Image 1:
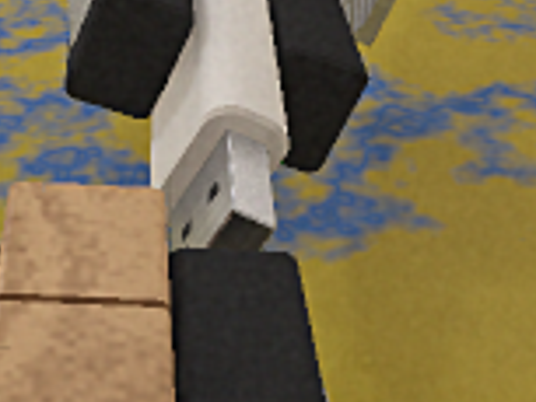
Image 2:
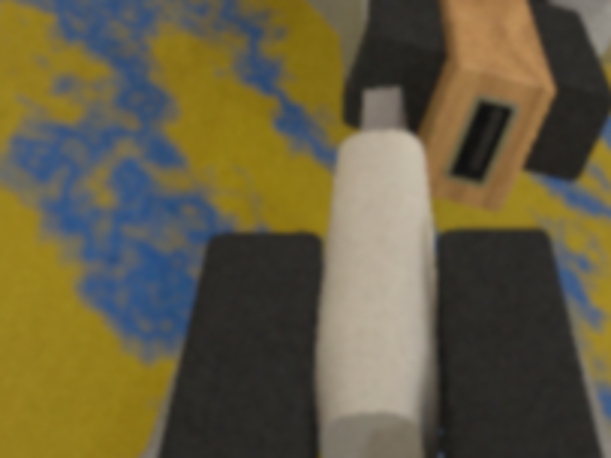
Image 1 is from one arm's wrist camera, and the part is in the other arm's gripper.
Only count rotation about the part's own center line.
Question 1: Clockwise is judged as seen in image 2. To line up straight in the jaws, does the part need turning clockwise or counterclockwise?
clockwise
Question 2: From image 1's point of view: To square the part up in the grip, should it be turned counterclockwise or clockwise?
counterclockwise
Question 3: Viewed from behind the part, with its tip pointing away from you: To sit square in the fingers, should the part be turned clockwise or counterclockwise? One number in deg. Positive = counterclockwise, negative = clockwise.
-6
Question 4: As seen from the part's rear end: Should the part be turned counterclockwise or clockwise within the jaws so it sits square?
clockwise
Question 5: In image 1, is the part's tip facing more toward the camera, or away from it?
toward
